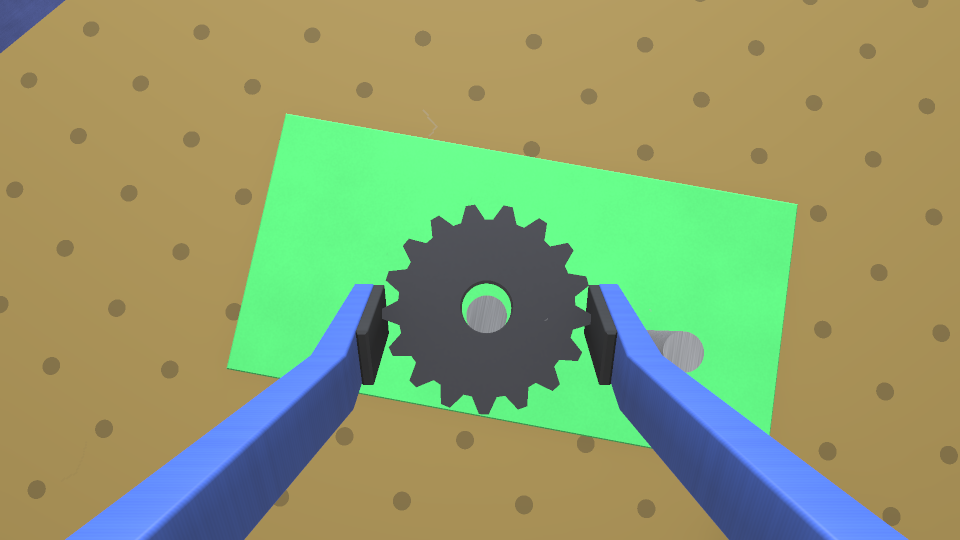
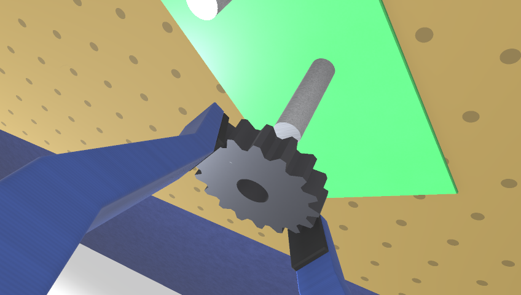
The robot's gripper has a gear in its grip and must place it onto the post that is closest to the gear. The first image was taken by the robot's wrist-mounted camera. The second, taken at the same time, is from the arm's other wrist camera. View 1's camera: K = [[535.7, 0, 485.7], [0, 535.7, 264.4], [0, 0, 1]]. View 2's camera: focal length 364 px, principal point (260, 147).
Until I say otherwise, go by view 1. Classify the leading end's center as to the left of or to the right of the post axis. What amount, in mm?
0 mm
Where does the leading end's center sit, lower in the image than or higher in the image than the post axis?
Higher
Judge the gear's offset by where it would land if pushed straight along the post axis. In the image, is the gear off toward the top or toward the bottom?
Top
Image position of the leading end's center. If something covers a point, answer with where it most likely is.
(486, 308)
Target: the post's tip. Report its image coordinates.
(486, 315)
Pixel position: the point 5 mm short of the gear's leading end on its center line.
(486, 307)
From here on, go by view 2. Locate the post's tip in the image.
(286, 133)
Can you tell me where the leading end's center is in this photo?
(263, 170)
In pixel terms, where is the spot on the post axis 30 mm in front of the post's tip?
(250, 199)
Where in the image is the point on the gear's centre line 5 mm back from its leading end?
(257, 182)
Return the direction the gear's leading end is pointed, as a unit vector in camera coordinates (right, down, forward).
[0.41, -0.68, 0.60]
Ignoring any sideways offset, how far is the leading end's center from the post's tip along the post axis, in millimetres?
18 mm
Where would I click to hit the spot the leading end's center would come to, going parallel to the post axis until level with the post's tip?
(284, 134)
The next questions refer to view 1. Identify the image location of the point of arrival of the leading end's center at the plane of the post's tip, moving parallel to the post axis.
(486, 310)
